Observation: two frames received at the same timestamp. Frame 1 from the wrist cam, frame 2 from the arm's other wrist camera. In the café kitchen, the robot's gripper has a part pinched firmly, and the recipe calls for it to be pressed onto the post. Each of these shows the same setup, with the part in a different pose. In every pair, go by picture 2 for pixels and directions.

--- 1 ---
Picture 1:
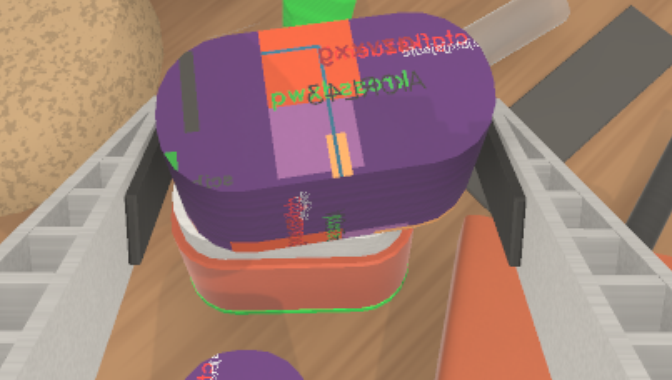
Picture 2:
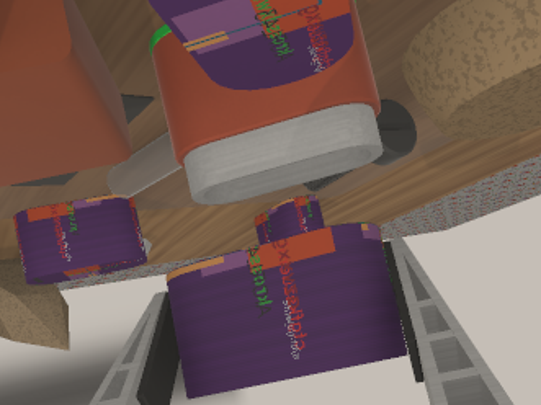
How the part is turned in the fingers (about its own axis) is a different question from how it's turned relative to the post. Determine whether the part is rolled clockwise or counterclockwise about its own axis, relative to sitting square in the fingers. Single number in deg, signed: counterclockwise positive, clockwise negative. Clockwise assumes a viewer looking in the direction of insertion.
9

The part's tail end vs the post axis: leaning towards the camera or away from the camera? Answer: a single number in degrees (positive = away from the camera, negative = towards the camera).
-3

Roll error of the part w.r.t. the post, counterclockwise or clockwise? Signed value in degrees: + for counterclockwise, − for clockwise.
8

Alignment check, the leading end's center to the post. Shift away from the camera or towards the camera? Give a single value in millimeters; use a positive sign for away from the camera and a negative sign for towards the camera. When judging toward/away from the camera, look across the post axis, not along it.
3.6
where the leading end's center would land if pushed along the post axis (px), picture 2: (253, 180)
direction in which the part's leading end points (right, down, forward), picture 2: [-0.20, -0.97, 0.13]

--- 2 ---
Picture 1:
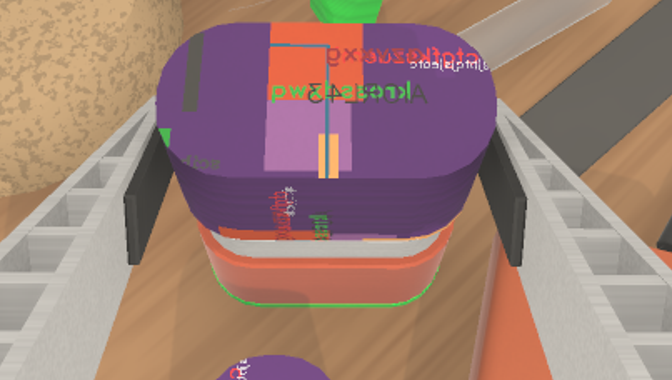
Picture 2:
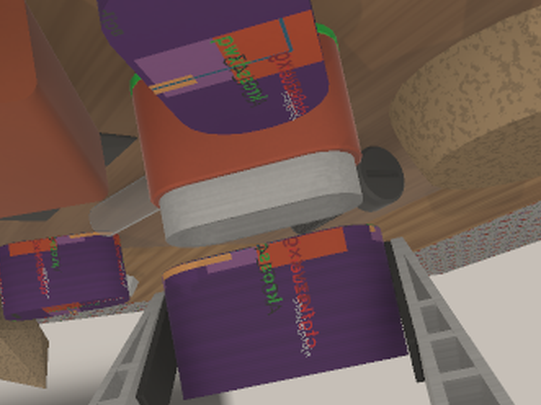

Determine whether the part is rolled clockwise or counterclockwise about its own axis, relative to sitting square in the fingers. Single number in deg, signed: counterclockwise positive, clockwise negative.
0

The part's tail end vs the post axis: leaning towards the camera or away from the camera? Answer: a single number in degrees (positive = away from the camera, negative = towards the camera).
0

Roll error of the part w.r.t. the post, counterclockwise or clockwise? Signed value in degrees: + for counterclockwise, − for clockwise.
0

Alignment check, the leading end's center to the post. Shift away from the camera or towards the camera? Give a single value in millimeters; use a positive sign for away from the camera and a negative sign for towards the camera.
0.0
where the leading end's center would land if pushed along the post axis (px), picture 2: (264, 222)
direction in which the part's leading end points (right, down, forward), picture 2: [-0.20, -0.97, 0.13]

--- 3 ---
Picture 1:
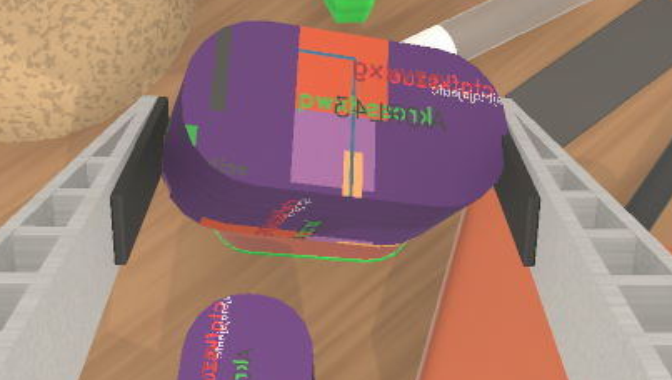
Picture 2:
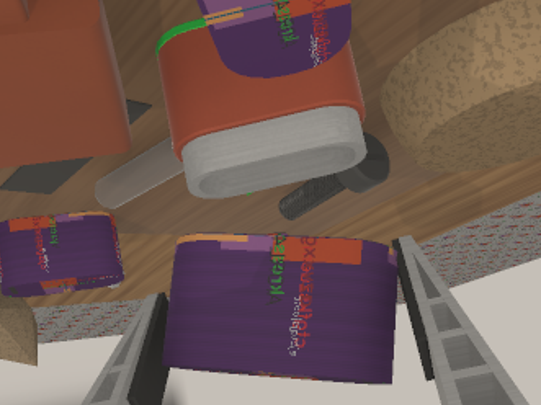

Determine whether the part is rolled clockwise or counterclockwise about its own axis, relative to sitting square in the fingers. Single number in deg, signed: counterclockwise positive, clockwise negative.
-2

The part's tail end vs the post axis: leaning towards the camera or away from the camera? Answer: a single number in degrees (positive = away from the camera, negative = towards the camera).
-1

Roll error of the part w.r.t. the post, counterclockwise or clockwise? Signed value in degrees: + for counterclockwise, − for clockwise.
2

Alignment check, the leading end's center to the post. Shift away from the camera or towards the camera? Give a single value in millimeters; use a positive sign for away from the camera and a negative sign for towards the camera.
12.9
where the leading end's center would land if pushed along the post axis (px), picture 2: (267, 155)
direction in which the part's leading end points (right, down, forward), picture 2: [0.08, -0.98, 0.17]

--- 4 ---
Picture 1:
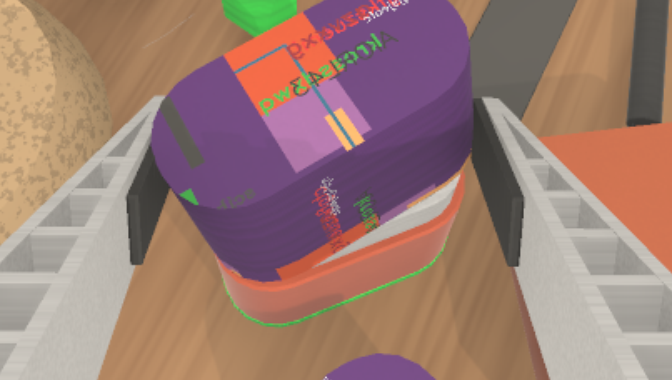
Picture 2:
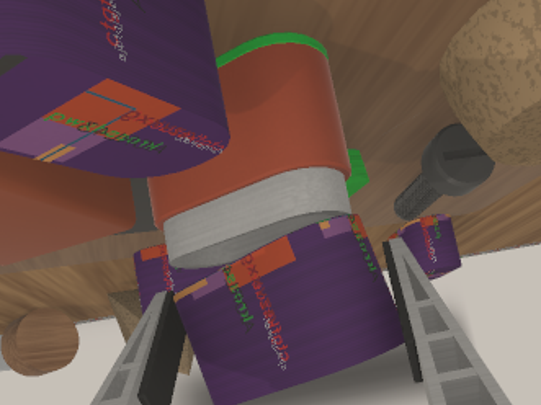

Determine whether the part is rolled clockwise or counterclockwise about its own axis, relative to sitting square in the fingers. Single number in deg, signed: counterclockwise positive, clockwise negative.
30

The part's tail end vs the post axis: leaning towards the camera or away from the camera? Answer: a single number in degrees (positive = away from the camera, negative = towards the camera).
4

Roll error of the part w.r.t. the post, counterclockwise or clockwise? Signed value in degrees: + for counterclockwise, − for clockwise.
8

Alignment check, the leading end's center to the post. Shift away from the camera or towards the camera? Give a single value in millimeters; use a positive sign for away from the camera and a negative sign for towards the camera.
0.0
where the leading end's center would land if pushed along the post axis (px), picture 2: (258, 242)
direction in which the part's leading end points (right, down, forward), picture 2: [-0.37, -0.93, 0.06]

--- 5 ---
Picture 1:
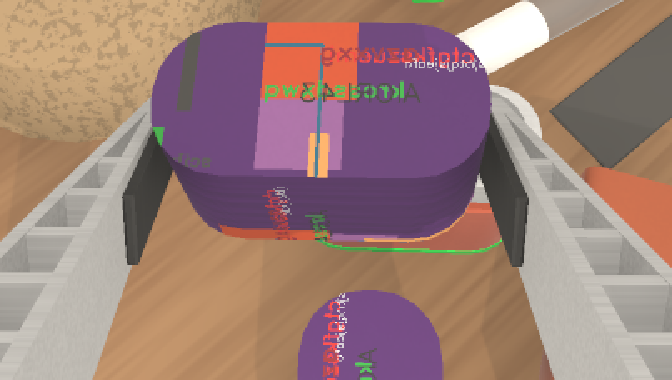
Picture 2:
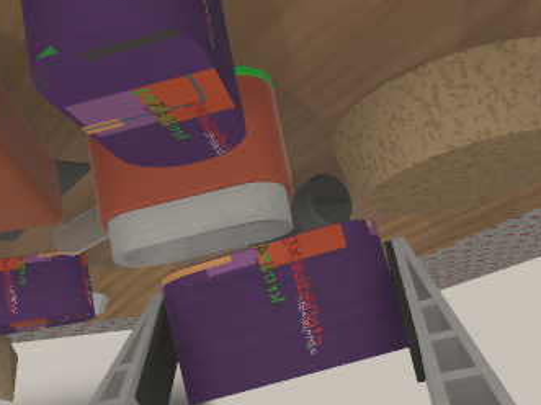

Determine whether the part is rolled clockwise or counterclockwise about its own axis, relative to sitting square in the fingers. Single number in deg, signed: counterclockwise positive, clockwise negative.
-2

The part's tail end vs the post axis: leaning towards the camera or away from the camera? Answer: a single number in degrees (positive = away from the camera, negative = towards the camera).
1

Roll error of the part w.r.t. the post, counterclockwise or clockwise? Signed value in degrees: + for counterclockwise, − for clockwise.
0

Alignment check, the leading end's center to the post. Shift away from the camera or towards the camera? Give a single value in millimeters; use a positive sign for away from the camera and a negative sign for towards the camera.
15.4
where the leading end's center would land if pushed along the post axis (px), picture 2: (260, 218)
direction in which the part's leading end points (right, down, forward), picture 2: [-0.26, -0.96, 0.13]

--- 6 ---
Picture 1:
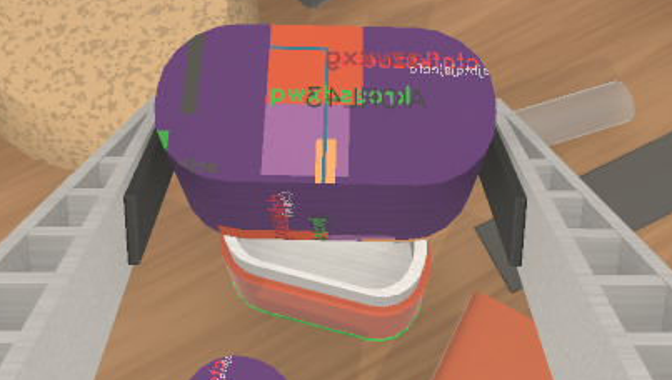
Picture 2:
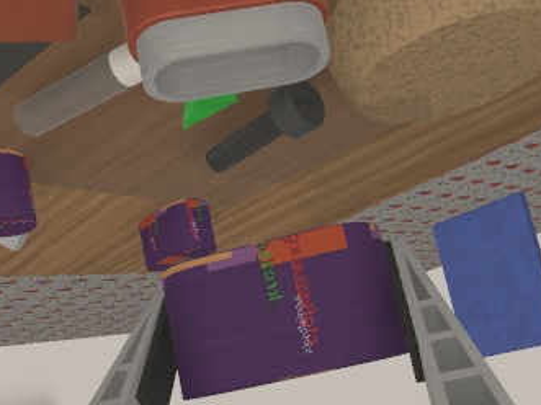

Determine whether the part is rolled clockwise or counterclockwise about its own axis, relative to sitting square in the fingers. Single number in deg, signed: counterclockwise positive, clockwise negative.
-1

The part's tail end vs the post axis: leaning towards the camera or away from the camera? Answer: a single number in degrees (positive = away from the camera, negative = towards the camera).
0

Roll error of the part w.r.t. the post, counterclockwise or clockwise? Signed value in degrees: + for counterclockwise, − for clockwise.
13

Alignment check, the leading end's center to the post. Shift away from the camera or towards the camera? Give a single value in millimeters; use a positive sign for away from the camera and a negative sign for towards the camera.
2.4
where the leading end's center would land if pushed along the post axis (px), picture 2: (230, 68)
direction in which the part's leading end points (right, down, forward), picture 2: [-0.20, -0.97, 0.16]
